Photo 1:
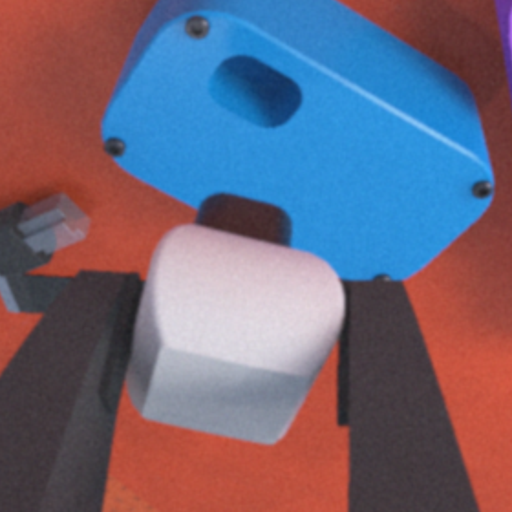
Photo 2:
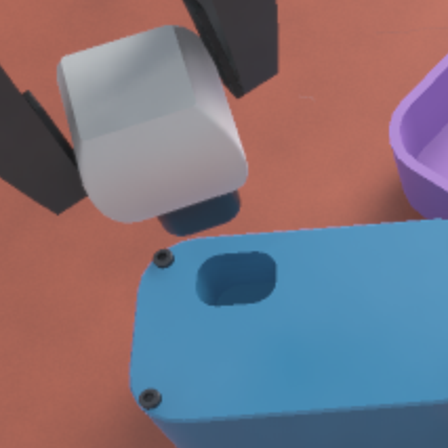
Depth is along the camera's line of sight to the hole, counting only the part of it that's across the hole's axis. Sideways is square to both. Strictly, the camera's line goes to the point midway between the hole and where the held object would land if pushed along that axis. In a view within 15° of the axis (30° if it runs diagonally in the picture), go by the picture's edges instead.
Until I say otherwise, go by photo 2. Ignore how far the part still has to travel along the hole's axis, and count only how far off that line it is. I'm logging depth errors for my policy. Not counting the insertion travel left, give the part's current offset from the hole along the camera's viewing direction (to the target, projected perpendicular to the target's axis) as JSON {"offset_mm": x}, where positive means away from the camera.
{"offset_mm": -4.2}
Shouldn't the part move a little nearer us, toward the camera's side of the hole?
No
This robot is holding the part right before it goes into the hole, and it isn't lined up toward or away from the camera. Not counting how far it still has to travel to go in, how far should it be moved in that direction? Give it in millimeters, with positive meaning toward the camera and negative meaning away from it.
-4.2 mm
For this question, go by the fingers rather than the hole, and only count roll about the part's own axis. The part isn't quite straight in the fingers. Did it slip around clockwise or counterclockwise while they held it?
It slipped around clockwise, 19 degrees.
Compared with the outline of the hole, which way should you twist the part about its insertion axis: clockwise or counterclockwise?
Twist it clockwise.
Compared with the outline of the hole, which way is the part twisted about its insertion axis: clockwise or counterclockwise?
It's twisted counterclockwise.
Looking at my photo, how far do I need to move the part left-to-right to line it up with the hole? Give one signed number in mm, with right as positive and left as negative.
-1.0 mm
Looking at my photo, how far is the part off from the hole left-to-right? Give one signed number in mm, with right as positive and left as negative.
+1.0 mm
